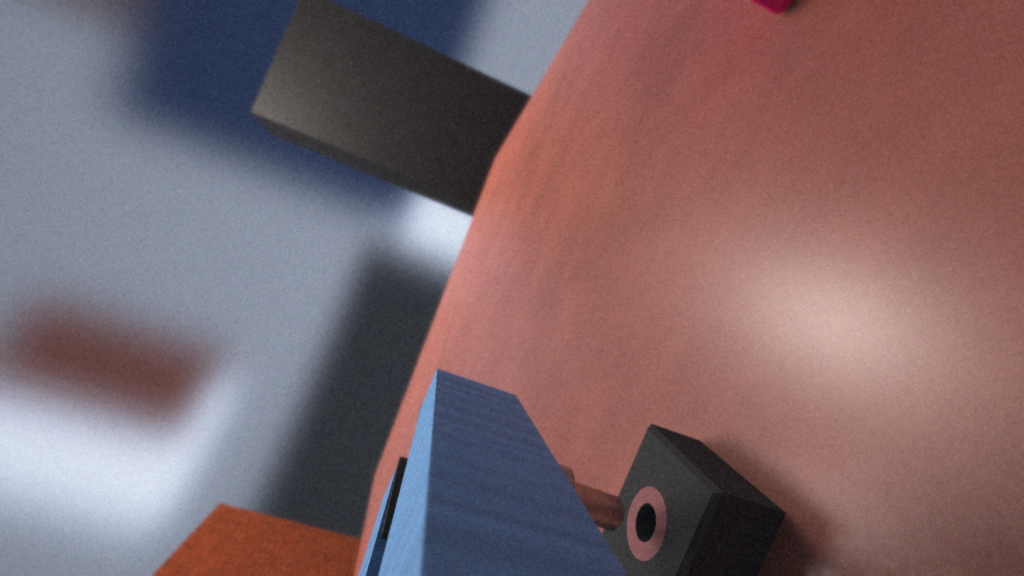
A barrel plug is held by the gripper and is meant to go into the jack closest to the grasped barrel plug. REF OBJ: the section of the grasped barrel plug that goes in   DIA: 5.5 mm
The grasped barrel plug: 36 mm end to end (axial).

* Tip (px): (618, 514)
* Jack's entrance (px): (645, 522)
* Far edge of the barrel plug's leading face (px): (612, 513)
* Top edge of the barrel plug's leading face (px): (620, 502)
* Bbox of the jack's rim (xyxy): [635, 503, 656, 542]
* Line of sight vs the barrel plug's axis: 58°
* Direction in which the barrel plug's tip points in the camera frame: [0.89, 0.40, 0.21]
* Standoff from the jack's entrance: 5.3 mm

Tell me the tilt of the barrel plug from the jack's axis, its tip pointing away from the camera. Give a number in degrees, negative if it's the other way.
2

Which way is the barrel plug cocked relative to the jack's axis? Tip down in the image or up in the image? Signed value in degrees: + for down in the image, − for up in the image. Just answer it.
2
